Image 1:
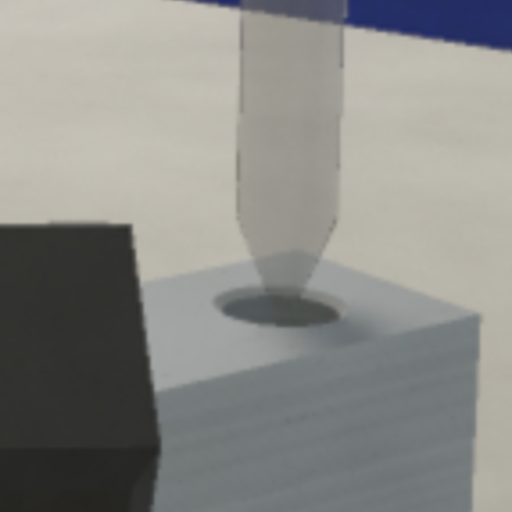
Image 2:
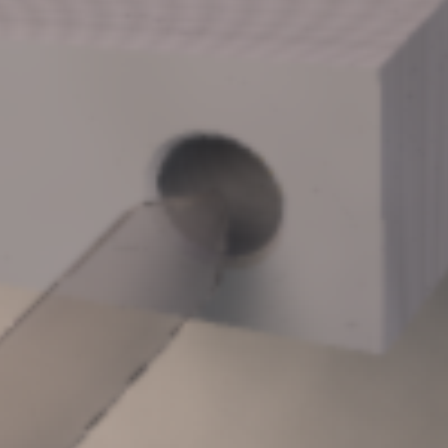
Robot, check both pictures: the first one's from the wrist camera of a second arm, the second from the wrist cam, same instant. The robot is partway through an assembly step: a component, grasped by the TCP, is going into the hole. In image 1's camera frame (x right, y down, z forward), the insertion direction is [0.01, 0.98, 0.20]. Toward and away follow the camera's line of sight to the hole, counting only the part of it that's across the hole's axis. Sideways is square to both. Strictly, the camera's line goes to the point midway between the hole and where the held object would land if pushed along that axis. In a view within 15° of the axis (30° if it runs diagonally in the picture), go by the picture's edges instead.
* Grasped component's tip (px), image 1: (283, 304)
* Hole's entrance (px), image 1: (280, 305)
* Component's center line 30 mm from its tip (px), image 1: (291, 41)
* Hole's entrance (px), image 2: (214, 201)
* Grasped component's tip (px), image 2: (216, 203)
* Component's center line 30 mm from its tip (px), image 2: (54, 372)
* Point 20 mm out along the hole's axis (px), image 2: (110, 309)
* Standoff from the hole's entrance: 0.2 mm
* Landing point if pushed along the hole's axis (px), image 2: (217, 203)
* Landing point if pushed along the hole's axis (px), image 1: (283, 305)
